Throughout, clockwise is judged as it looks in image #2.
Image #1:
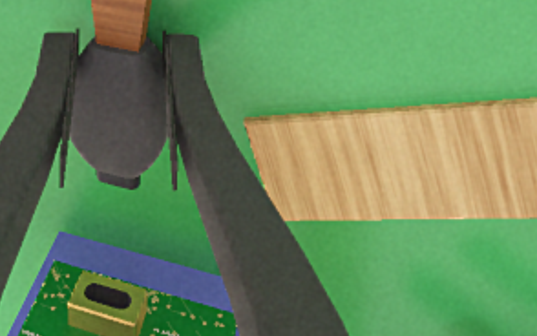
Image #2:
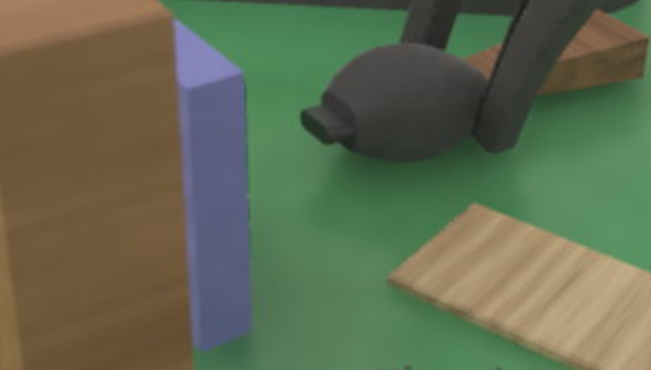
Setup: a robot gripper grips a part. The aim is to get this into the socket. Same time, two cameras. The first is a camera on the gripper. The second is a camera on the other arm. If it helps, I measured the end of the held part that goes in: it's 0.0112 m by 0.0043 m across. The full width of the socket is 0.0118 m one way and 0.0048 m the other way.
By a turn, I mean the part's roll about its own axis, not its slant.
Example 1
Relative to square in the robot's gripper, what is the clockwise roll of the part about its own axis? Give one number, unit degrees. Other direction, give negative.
-18
